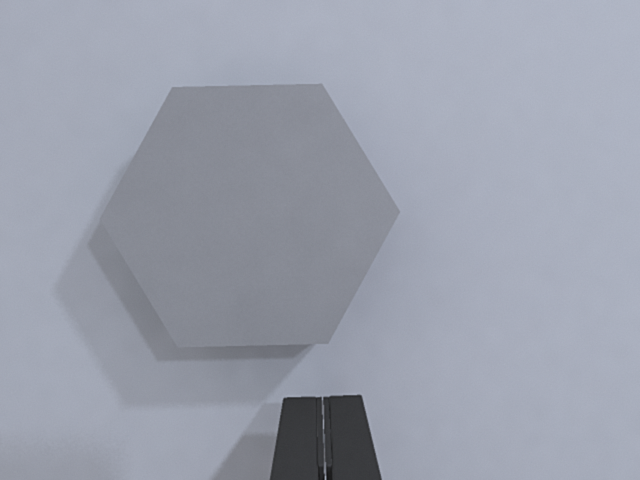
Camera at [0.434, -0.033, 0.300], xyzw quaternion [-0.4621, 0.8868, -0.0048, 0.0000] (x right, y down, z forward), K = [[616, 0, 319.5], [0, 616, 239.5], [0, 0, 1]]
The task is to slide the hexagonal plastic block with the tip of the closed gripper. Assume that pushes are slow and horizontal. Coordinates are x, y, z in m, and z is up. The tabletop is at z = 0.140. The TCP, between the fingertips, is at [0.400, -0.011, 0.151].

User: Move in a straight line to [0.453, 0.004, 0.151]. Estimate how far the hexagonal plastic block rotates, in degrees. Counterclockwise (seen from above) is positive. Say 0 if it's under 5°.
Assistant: -28

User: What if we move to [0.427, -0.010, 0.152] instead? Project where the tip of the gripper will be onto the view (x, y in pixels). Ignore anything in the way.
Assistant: [255, 323]

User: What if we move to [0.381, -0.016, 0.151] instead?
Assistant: [387, 466]

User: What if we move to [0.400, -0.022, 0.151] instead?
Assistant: [360, 387]

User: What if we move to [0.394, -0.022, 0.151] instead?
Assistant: [378, 407]
